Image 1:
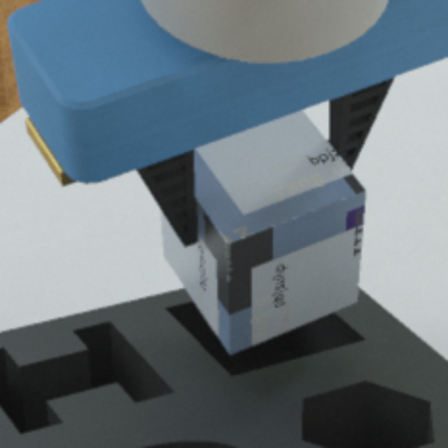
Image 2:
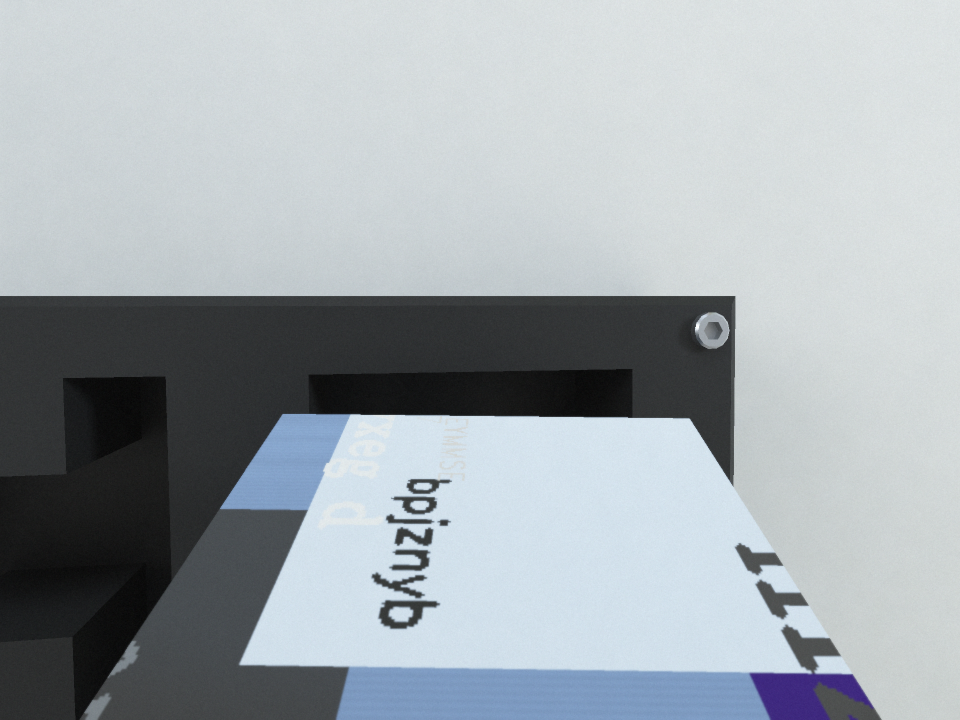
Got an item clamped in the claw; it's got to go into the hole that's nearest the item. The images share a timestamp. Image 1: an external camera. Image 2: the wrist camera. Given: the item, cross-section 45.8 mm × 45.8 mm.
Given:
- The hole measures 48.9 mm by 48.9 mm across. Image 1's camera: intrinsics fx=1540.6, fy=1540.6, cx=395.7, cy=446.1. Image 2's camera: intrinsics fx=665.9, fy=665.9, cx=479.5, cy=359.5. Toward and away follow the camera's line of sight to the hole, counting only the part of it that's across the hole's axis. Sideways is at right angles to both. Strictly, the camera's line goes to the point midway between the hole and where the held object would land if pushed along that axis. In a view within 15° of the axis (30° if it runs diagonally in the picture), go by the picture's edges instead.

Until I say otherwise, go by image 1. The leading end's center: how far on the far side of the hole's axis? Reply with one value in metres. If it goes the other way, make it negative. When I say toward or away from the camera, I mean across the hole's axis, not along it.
-0.0014
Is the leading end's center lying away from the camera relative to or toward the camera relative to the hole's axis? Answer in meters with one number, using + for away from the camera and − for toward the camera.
-0.0014
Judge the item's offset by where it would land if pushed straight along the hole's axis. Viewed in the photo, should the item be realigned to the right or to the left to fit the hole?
Right
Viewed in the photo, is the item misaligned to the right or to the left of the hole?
Left
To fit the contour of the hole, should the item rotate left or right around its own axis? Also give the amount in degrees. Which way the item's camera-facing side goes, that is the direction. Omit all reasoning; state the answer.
Left, 1°
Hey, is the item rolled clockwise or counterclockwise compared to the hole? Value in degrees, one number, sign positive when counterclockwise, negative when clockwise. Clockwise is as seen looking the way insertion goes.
1
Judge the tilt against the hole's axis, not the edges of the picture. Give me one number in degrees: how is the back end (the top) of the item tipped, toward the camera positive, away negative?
+21°
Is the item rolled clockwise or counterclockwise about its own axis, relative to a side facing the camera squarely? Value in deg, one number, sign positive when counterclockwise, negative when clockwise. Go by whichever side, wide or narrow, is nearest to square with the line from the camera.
29
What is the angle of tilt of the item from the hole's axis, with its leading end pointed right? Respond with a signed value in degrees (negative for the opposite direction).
0
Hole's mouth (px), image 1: [264, 323]
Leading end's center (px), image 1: [260, 279]
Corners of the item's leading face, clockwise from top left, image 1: [163, 257], [287, 209], [357, 302], [230, 355]
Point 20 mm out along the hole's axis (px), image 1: [264, 269]
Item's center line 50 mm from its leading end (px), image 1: [260, 167]
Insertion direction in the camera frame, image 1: [-0.05, 0.83, 0.56]
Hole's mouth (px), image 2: [477, 533]
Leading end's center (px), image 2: [483, 580]
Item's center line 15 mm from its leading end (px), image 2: [482, 676]
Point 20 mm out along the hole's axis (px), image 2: [503, 582]
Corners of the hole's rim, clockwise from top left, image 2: [308, 374], [632, 368], [631, 676], [314, 706]
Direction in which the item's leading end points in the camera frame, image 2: [0.01, -0.36, 0.93]
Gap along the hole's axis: 0.0171 m
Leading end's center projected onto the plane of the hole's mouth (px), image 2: [465, 538]
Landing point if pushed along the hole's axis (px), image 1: [260, 325]
